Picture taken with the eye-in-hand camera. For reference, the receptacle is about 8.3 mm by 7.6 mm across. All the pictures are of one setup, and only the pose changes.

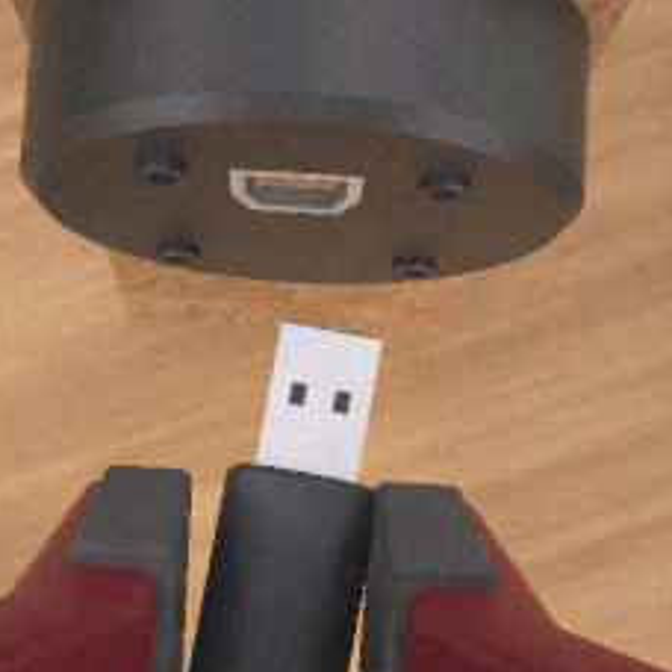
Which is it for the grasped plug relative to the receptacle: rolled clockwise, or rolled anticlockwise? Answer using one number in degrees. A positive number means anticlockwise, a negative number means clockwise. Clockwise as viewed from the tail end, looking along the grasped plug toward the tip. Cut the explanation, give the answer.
-1
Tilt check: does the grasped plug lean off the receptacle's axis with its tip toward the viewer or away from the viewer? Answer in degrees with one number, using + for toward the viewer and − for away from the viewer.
0
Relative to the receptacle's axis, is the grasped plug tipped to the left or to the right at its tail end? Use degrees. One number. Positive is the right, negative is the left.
-7
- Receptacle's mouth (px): (295, 193)

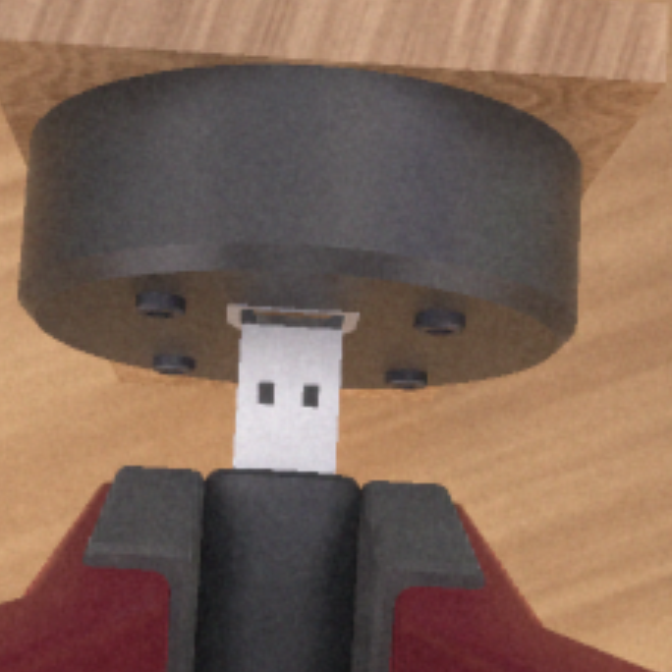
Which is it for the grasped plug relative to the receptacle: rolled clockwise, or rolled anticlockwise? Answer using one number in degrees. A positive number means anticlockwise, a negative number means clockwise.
0
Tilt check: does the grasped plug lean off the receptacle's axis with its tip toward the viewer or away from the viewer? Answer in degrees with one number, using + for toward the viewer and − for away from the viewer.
0
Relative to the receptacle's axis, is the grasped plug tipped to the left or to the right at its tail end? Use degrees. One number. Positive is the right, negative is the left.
0
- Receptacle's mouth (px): (291, 322)

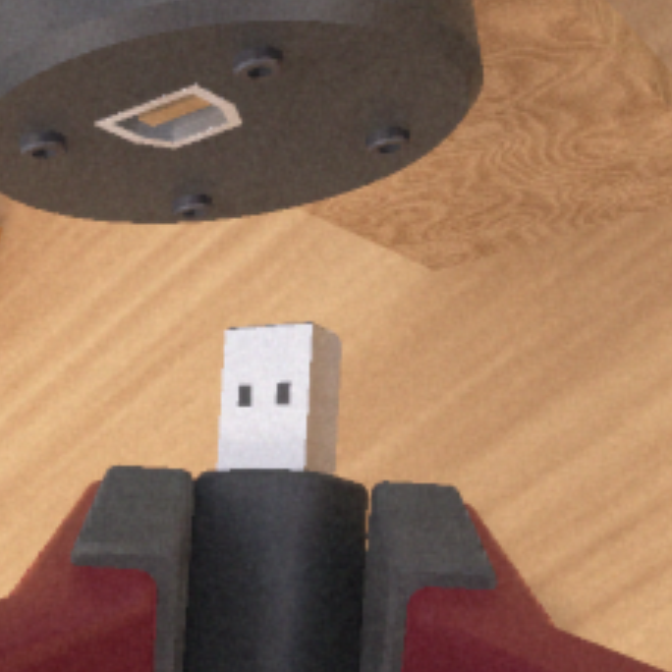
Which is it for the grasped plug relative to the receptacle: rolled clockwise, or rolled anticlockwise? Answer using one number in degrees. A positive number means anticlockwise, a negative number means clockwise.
0
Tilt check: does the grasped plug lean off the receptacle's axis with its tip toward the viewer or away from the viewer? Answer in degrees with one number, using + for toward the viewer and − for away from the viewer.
+2
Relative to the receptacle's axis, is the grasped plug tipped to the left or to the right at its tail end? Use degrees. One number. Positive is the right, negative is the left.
-11
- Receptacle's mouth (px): (176, 120)

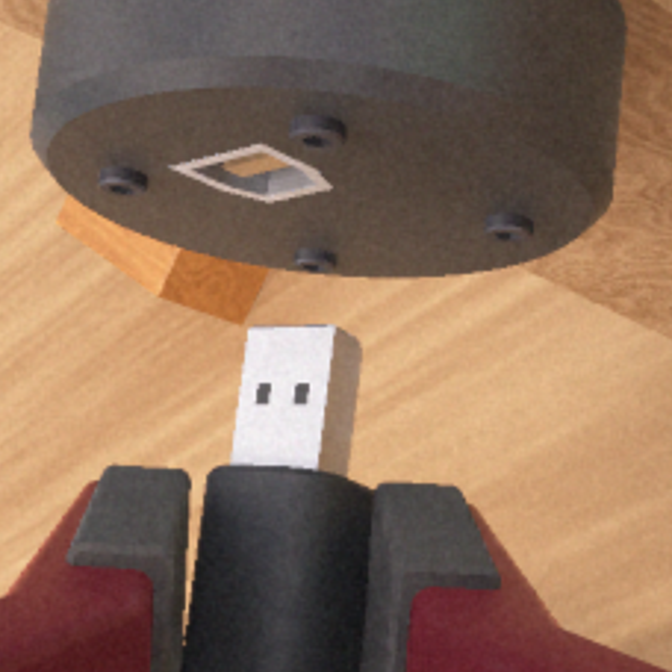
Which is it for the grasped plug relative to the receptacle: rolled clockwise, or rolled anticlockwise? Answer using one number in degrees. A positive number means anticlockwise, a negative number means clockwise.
-14
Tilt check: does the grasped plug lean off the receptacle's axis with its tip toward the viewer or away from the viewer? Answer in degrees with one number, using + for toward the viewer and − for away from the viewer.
-1
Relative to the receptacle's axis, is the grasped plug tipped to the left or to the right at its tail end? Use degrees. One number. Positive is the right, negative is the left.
-1
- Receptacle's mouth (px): (259, 175)

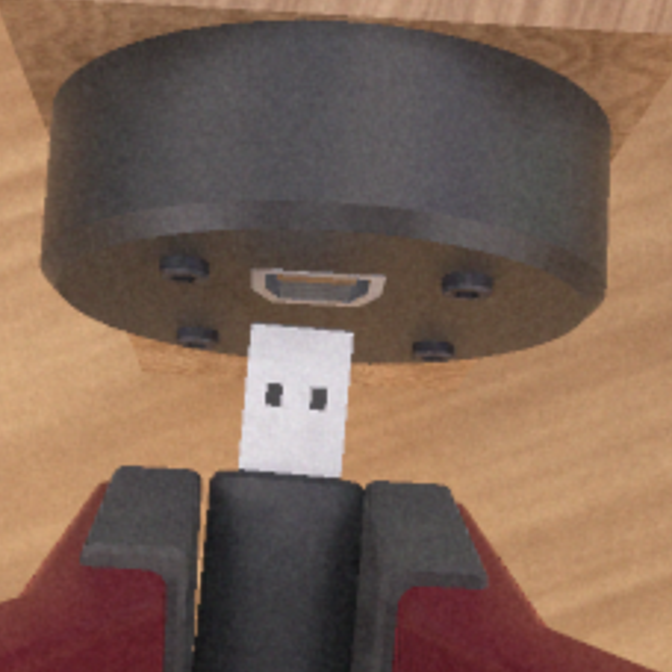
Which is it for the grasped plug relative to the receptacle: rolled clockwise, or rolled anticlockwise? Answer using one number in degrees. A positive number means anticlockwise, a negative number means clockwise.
-1
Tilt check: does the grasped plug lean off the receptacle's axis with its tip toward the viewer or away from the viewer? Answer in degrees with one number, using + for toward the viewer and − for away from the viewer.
+3
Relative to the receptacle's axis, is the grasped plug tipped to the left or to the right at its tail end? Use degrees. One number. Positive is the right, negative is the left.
-2
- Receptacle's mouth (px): (316, 288)

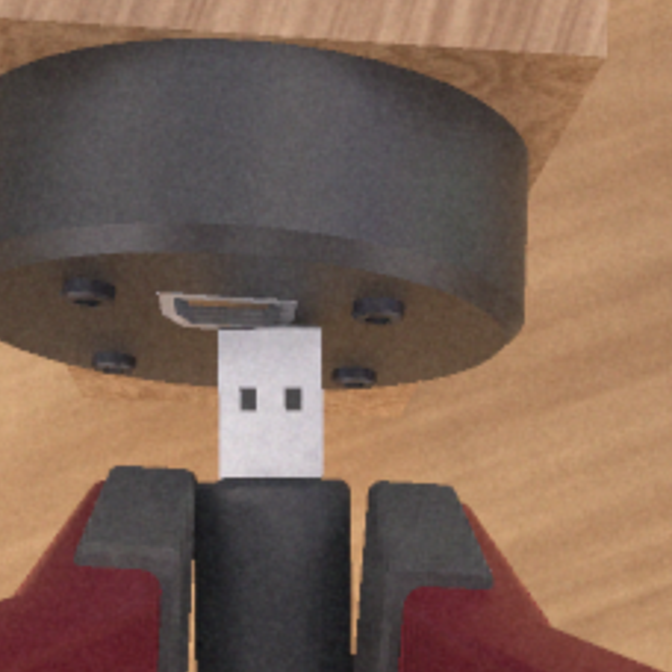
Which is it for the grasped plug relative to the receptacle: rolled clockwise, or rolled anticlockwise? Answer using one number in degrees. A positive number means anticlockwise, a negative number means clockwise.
0
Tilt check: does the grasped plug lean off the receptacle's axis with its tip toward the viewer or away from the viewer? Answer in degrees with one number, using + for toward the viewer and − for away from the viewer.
+7
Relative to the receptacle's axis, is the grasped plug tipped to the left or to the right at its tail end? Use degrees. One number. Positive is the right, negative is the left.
+4
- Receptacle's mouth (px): (227, 313)

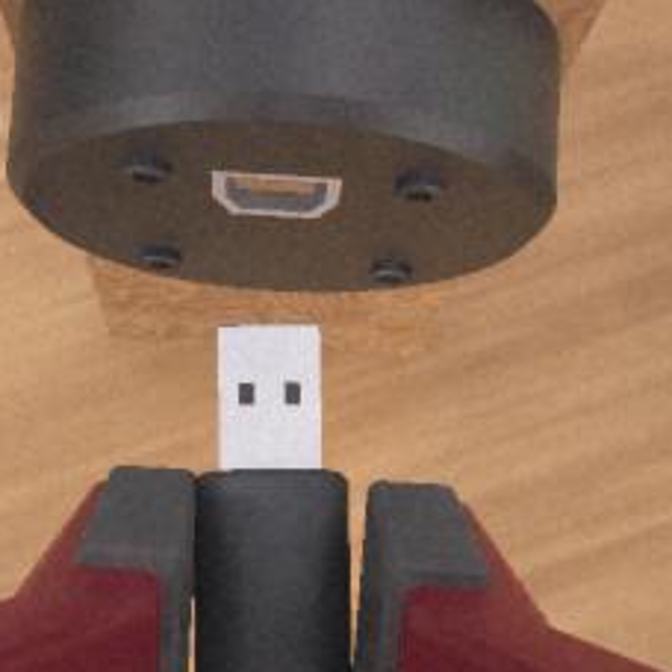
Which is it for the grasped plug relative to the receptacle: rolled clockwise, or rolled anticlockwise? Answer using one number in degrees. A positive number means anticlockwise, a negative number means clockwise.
0
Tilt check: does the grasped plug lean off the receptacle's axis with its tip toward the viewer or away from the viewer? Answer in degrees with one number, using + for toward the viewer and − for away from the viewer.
+1
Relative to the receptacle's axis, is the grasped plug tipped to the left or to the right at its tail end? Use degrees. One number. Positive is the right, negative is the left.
+4
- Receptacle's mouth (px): (275, 195)

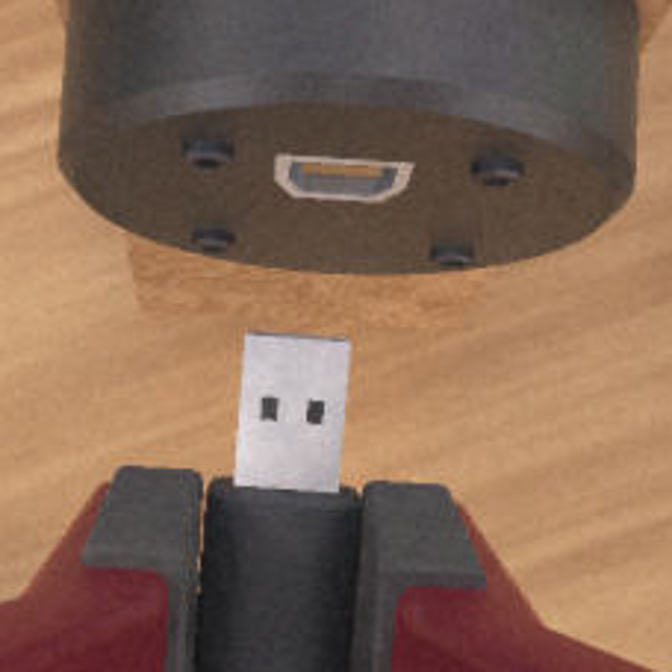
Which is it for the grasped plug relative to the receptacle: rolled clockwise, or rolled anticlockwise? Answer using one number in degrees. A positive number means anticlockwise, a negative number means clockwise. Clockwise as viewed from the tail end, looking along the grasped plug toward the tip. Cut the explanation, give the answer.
0
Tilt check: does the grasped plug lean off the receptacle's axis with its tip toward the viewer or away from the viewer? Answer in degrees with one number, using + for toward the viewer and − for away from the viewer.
+13
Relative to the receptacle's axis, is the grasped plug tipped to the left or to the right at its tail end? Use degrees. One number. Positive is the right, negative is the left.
-1
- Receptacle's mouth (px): (341, 179)
